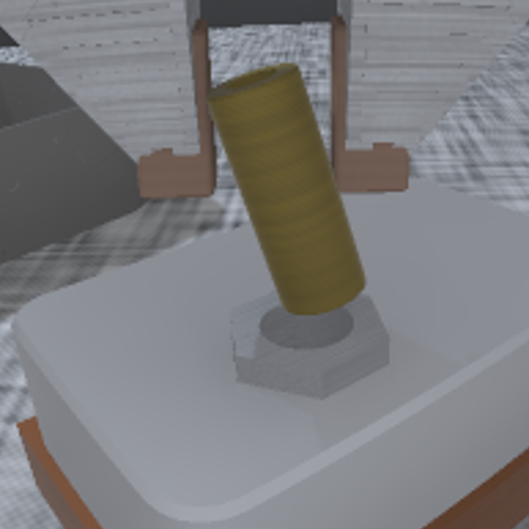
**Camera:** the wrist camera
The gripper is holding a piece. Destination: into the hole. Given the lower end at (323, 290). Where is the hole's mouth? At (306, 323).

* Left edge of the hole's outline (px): (259, 324)
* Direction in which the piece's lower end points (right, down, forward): [0.31, 0.85, 0.41]
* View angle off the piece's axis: 62°
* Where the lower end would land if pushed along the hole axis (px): (324, 309)
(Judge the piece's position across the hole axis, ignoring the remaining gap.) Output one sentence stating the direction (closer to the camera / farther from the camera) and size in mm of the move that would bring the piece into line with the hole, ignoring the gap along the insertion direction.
Move it 4 mm closer to the camera.
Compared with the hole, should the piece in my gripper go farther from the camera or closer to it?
It should go closer to the camera.
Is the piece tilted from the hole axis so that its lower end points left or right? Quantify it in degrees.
Right, 15°
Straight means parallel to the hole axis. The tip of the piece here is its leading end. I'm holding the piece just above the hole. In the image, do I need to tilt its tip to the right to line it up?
No
